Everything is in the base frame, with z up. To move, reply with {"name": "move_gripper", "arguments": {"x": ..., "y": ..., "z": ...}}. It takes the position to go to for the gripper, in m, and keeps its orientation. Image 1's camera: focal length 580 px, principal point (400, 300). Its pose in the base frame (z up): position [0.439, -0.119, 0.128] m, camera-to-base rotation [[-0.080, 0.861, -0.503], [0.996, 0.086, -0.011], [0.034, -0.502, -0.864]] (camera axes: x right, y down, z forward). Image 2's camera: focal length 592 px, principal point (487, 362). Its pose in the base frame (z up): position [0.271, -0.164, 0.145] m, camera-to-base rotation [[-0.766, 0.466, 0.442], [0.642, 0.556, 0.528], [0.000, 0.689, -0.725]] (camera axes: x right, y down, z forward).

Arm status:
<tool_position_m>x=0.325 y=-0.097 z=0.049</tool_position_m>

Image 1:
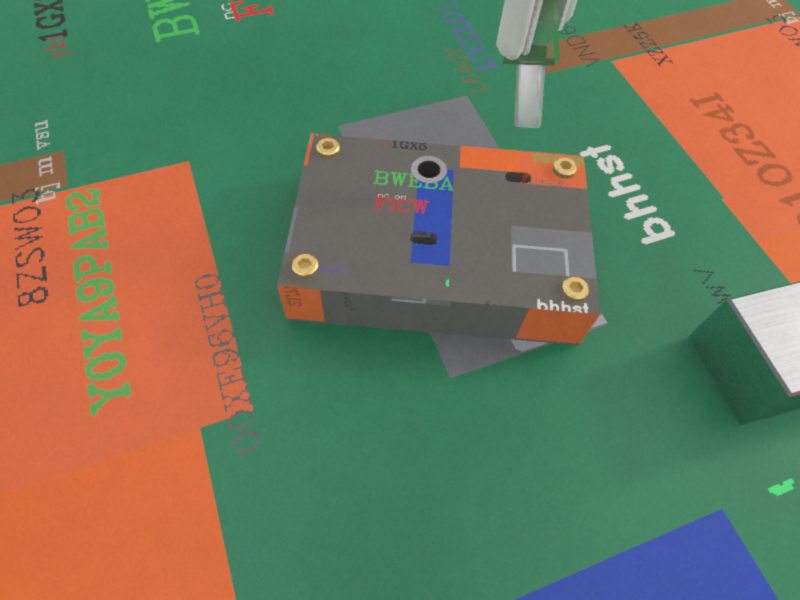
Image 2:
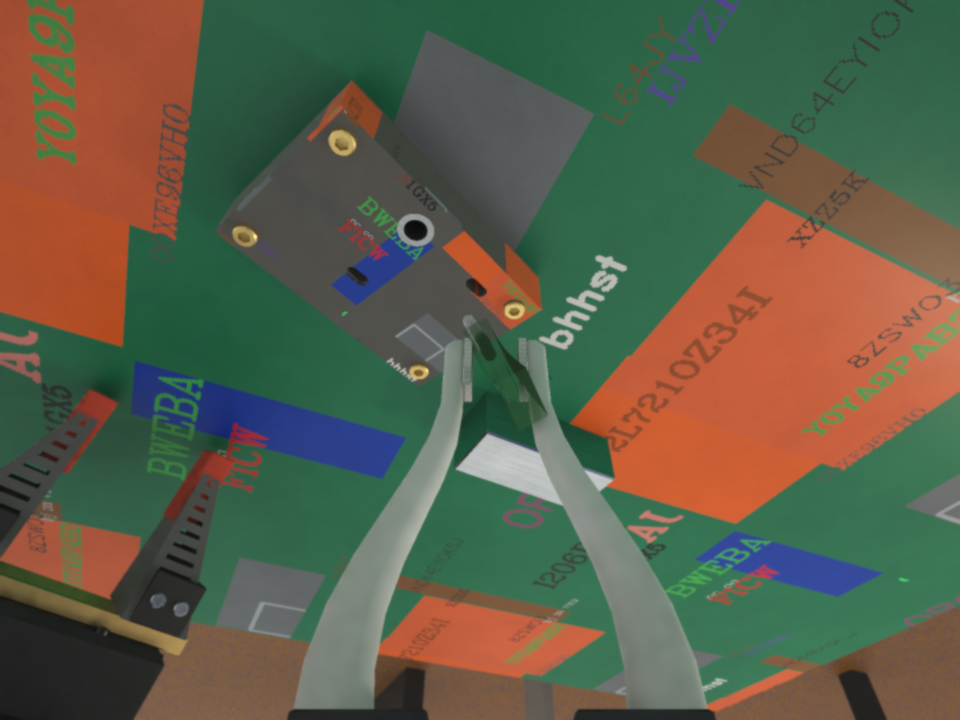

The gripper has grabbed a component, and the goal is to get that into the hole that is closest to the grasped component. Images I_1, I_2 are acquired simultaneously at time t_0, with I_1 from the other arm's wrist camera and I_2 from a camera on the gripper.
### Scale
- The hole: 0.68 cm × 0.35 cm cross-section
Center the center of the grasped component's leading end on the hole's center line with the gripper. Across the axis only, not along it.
{"name": "move_gripper", "arguments": {"x": 0.325, "y": -0.096, "z": 0.049}}
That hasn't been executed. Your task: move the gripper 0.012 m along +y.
{"name": "move_gripper", "arguments": {"x": 0.325, "y": -0.085, "z": 0.049}}
